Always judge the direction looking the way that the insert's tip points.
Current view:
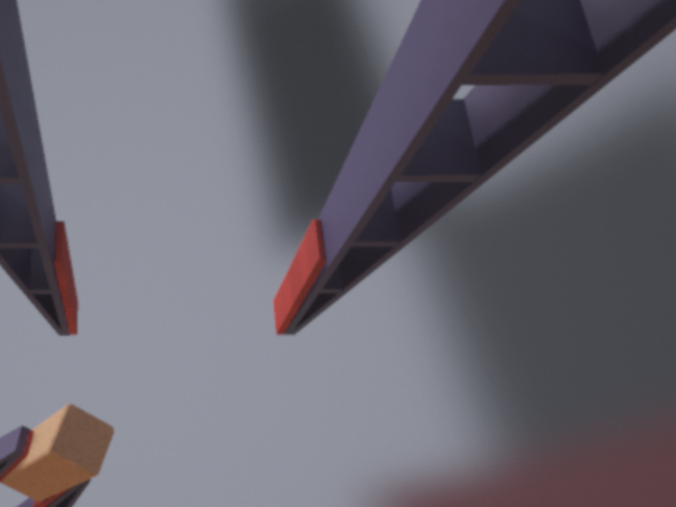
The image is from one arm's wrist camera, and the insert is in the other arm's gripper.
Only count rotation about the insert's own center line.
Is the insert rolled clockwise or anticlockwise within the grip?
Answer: Anticlockwise
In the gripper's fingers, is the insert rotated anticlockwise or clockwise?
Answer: Anticlockwise
